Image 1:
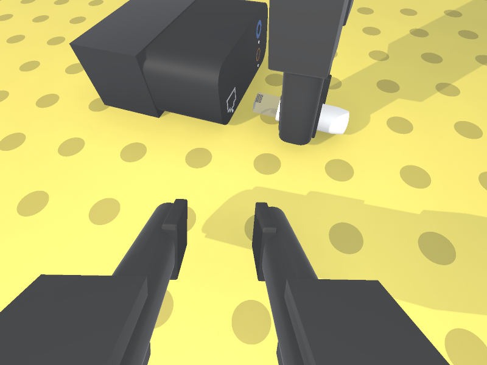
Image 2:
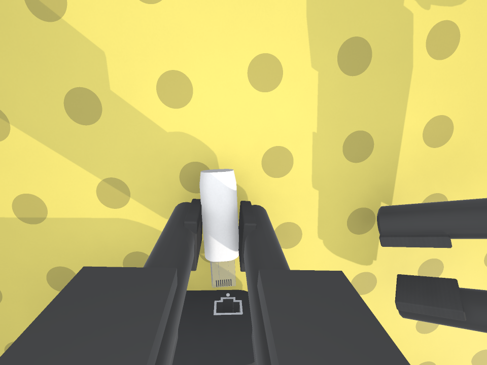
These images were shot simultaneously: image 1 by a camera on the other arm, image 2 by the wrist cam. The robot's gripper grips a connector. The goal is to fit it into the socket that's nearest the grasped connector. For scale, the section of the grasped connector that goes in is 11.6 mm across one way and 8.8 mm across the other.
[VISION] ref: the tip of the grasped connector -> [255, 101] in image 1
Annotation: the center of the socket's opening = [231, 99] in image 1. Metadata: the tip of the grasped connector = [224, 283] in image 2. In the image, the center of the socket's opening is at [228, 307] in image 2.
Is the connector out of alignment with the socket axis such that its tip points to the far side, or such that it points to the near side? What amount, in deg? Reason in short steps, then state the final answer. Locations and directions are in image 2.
If it were straight, the connector would be seen about 51° from end-on
It's seen about 57° from end-on
Its back end leans 57 - 51 = 6° to the far side, so its tip points to the near side
Answer: near side, 6°
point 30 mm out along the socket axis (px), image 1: [277, 109]
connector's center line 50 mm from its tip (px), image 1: [334, 120]
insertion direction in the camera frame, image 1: [-0.94, -0.26, 0.21]
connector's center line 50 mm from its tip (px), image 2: [218, 184]
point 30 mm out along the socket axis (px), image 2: [229, 256]
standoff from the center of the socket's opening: 15.1 mm
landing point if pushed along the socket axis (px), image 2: [223, 308]
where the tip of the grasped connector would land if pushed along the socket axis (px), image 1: [232, 97]
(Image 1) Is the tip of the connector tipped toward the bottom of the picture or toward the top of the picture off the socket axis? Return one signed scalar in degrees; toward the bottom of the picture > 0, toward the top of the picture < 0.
-1
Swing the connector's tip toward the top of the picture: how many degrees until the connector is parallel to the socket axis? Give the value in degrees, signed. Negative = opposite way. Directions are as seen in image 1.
-1
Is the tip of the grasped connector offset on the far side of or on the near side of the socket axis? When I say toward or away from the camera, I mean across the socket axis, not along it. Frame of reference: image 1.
far side
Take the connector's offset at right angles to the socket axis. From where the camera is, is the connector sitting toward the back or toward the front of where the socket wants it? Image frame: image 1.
back
